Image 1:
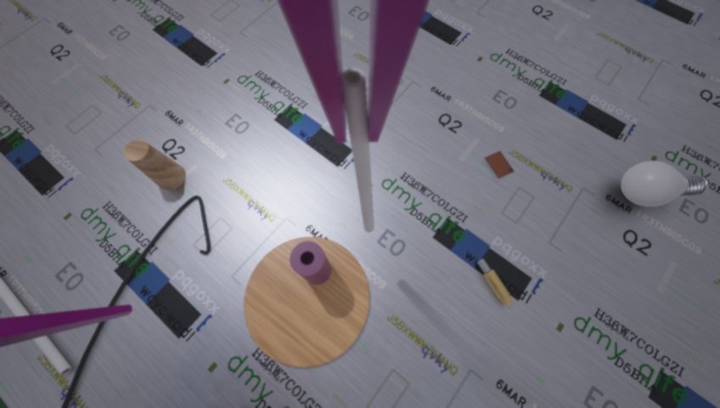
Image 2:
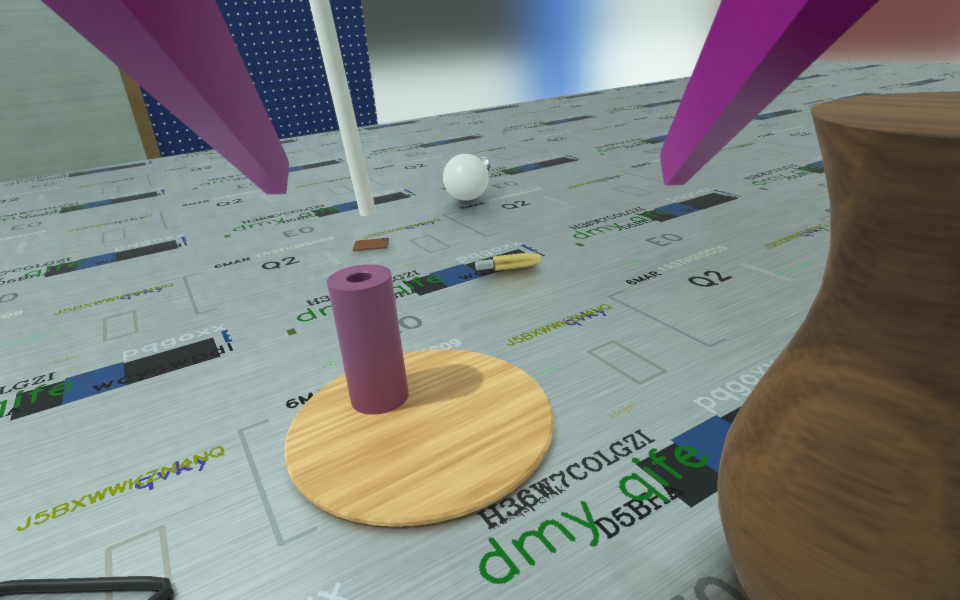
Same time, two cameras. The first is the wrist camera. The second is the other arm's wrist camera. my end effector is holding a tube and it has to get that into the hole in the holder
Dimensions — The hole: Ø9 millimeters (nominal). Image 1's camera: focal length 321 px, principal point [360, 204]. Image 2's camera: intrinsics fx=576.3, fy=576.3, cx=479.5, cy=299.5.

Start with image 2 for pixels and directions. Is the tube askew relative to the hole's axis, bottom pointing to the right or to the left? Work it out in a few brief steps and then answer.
Bottom at [368, 213]
50 mm back along its center line: [339, 87]
If it were straight, that would be at [348, 86]
The difference has a component of 9.2 px to the left
At about 2.69 px/mm, that's 9.2 / 2.69 = 3.4 mm
Its tail end leans asin(3.4 / 50) = 4° that way, so its bottom points to the right
Answer: Right
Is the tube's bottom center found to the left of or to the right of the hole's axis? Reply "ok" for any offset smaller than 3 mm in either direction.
Right
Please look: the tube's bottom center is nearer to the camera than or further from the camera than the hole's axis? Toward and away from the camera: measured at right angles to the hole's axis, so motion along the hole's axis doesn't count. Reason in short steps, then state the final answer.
Image 2: bottom at [368, 213], hole at [359, 276]
Image 1: bottom at [369, 227], hole at [307, 258]
Let g be the gap along the axis, d the offset away from image 2's camera, and s the offset to the right in image 2
s ≈ 7.2 mm
In image 2 it looks 25.7 mm out along the axis: 0.93 g + 0.38 d - 0.01 s = 25.7
In image 1 it looks 41.9 mm across the axis (right is positive): 0.99 d - 0.16 s = 41.9
Solving: g = 9.9 mm, d = 43.5 mm
Answer: Further
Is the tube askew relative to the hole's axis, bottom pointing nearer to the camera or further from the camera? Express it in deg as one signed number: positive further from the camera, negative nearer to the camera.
1
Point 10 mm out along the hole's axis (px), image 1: [304, 255]
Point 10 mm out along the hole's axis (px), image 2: [354, 250]
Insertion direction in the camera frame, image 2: [0.07, 0.90, 0.44]
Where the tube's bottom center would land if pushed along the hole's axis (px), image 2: [371, 235]
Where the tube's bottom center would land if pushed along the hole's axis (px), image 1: [368, 231]
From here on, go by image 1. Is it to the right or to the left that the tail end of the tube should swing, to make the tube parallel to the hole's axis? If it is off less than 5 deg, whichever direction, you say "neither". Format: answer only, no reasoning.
neither
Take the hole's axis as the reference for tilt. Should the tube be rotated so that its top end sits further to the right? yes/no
yes
